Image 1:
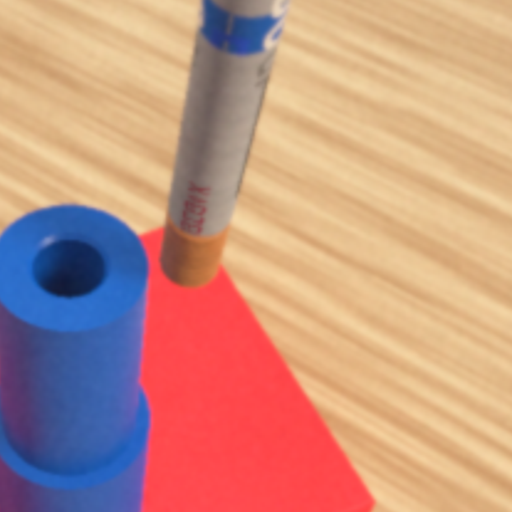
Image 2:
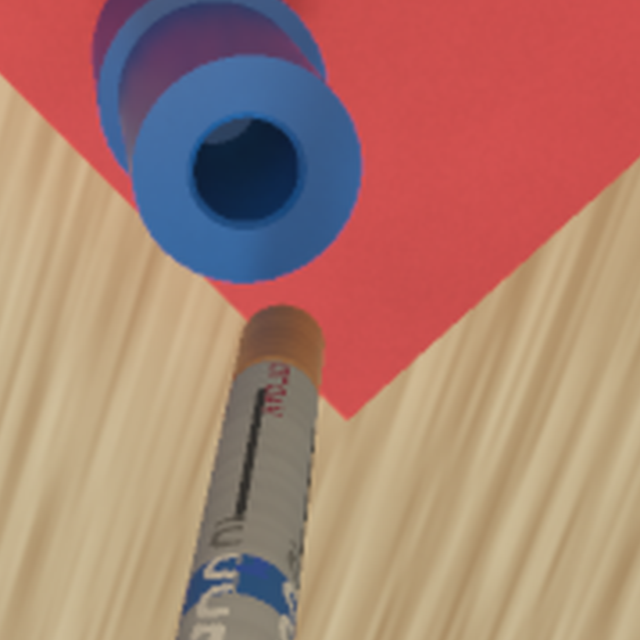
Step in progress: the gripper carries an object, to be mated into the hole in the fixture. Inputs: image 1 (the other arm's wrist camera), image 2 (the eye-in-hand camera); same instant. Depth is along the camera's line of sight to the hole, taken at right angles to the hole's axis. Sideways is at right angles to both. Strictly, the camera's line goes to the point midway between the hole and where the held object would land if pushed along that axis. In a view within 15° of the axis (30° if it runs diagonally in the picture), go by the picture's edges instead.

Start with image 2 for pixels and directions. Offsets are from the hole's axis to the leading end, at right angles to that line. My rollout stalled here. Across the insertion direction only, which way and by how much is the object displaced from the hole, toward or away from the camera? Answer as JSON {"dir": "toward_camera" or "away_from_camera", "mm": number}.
{"dir": "away_from_camera", "mm": 13.8}
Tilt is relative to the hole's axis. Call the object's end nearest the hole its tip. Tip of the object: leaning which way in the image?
Right
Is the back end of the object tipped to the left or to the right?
left
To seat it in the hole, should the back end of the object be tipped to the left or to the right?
right
